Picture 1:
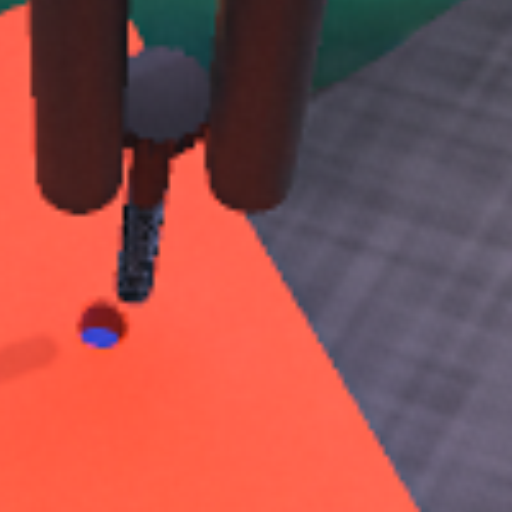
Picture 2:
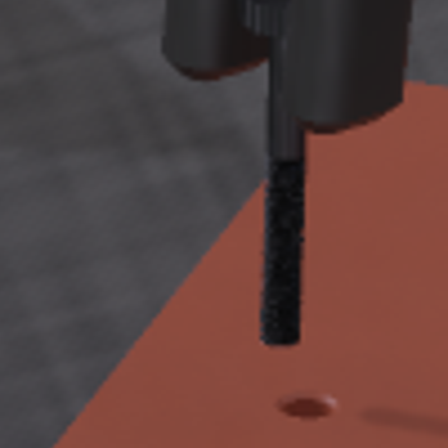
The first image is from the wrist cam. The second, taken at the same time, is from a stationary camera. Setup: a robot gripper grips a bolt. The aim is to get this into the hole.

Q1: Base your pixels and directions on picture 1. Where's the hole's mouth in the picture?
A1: (101, 324)

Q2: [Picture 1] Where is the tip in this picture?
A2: (133, 288)

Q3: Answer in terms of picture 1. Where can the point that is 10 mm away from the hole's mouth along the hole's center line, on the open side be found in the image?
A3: (108, 261)

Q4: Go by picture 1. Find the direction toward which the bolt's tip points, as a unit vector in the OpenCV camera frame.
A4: [-0.05, 0.25, 0.97]

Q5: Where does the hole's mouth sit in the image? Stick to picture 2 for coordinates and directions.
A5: (307, 405)

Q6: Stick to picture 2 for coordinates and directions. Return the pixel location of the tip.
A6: (280, 339)

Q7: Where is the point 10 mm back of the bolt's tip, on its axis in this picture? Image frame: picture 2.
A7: (284, 210)

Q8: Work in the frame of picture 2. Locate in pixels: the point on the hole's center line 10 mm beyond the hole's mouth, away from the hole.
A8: (312, 276)

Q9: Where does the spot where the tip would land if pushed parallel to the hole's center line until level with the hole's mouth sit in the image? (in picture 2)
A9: (278, 398)

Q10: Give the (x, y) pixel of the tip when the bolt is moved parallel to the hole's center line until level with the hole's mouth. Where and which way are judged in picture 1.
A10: (129, 316)

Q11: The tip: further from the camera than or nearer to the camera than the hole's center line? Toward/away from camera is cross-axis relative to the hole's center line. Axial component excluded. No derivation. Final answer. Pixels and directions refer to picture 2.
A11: Further

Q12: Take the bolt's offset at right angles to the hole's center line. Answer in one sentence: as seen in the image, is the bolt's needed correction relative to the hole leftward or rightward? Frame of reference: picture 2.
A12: Its needed correction is rightward.
